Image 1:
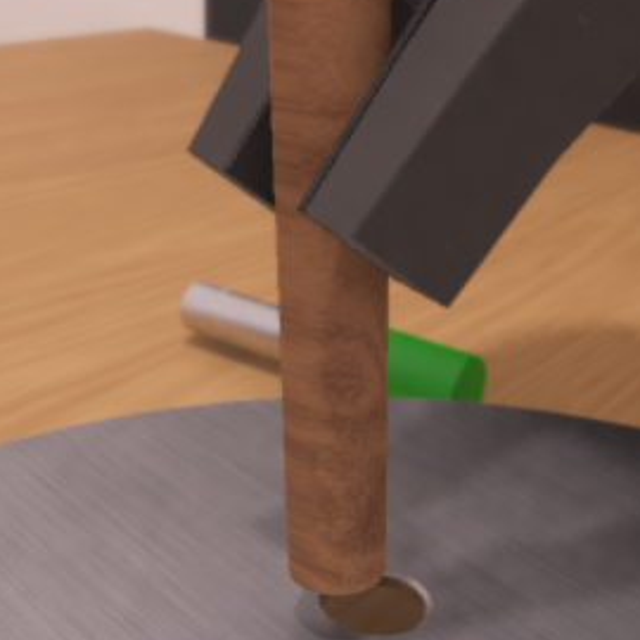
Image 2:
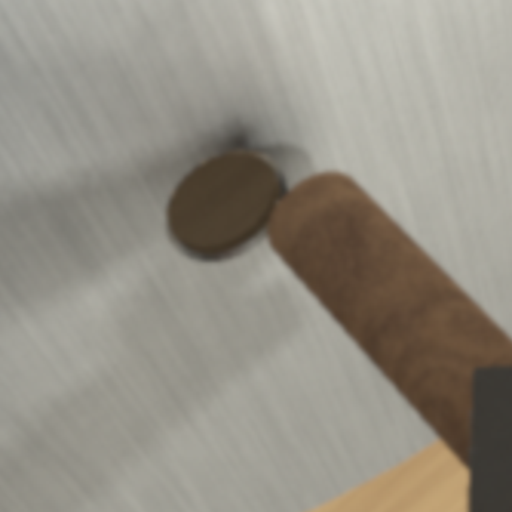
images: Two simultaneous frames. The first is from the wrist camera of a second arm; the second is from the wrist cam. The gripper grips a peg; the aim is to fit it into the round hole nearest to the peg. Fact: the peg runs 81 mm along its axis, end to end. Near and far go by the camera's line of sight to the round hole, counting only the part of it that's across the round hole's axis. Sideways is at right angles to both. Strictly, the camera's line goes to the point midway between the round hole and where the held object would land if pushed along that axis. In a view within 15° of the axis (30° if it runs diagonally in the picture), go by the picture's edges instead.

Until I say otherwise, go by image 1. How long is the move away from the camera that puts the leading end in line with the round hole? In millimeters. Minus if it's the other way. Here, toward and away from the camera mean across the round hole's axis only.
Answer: 4.9
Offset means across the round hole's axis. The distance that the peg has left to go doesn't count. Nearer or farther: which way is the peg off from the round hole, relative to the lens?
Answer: Nearer
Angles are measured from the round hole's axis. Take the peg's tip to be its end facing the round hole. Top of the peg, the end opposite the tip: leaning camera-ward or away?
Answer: Away
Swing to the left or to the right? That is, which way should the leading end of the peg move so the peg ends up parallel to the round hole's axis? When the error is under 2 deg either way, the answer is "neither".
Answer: Left
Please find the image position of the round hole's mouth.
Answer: [375, 600]
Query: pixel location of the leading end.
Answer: [337, 567]
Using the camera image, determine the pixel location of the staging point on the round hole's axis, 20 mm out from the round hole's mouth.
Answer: [388, 472]
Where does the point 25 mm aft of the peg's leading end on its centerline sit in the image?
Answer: [334, 389]
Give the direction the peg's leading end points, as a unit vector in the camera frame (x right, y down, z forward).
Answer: [0.00, 0.88, 0.47]
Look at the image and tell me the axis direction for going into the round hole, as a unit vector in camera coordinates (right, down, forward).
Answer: [-0.08, 0.87, 0.49]
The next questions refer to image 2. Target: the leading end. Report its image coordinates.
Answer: [314, 216]
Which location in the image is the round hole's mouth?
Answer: [228, 207]
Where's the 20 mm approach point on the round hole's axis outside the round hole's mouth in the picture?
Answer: [309, 305]
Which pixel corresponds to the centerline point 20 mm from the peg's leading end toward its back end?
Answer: [413, 320]
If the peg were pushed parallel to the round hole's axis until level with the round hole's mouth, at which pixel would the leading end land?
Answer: [282, 180]
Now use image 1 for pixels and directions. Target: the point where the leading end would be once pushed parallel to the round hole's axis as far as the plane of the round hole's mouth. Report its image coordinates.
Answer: [332, 618]
